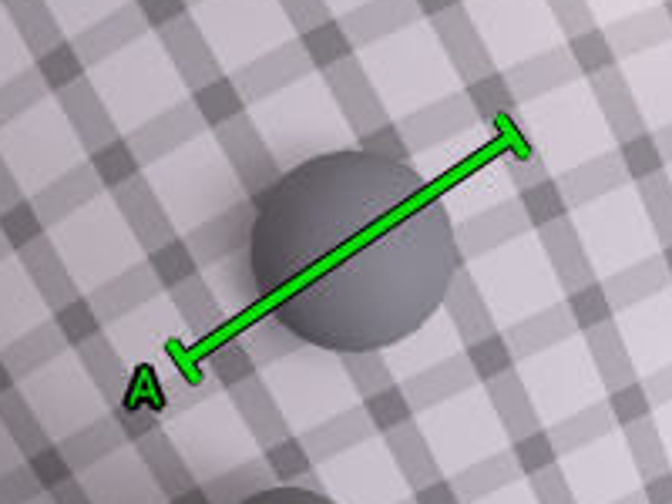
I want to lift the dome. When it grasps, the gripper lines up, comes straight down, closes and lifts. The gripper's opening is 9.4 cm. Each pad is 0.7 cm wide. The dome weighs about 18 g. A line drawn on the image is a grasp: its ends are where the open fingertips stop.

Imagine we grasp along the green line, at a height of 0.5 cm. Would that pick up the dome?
Yes
